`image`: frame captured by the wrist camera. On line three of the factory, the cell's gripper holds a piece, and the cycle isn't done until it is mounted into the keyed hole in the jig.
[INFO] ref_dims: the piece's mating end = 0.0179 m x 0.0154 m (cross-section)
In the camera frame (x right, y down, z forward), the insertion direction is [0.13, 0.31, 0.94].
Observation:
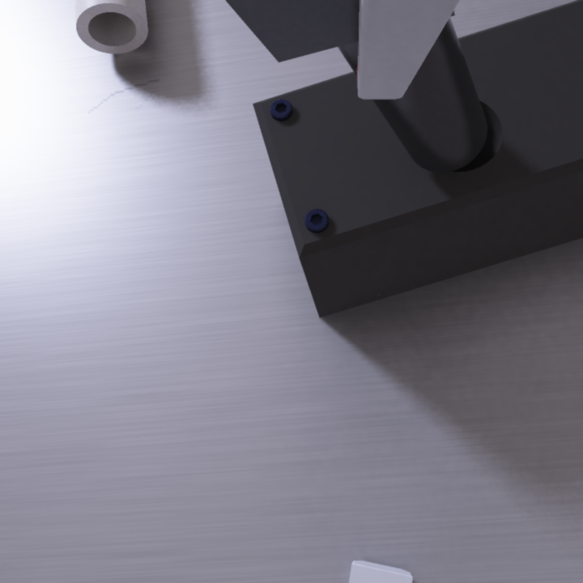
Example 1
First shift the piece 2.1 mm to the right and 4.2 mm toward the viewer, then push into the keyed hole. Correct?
Not yet. That move goes the wrong way. Tilt the piece's top 15.0° to the right and 9.9° away from the viewer, pivoting on its bottom. Twist it 16.6° anticlockwise, as seen from its top. Shift the piece 2.1 mm to the right and 4.2 mm away from the viewer. Then push it straight in.
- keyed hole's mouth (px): [457, 133]
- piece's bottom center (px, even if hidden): [446, 135]
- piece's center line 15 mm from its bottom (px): [428, 99]
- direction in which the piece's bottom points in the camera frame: [0.42, 0.19, 0.89]
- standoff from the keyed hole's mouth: 5.4 mm
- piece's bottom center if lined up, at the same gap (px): [460, 117]
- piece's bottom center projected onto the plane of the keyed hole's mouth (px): [443, 150]
